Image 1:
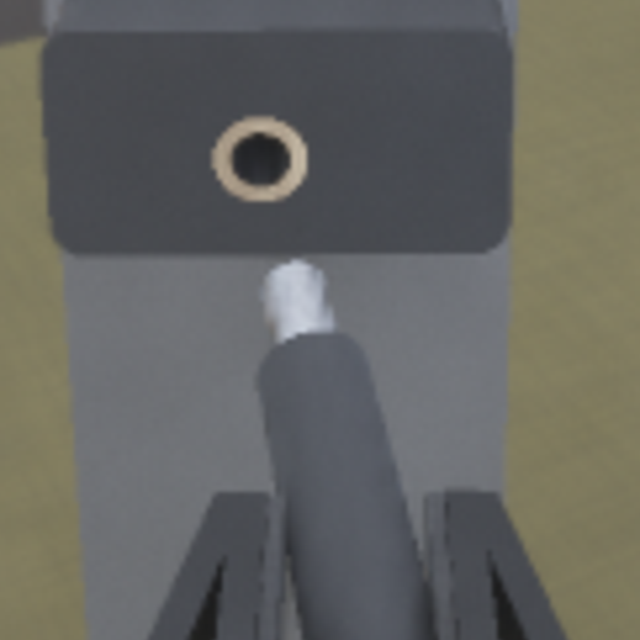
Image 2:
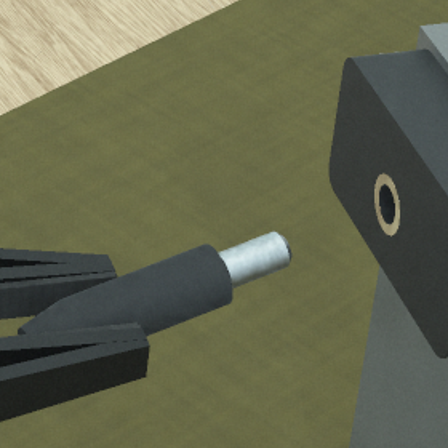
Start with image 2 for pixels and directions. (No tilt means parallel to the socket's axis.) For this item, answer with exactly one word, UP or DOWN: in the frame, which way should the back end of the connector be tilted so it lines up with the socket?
UP
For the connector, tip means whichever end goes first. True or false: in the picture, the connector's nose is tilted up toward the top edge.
True
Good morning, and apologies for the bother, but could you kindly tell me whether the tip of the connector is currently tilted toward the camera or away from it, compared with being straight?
Away
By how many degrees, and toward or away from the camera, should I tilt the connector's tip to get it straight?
2.9 degrees, toward the camera.
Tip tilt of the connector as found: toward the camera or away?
As found, the tip is tilted 2.9° away from the camera.
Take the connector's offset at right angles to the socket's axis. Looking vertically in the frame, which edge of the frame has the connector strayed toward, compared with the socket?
The bottom edge
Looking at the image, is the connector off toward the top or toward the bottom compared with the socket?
It's off toward the bottom of the image.
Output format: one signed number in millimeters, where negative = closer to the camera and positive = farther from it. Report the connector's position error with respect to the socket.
-1.1
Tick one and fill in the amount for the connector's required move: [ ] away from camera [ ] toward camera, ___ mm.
Away from camera, 1.1 mm
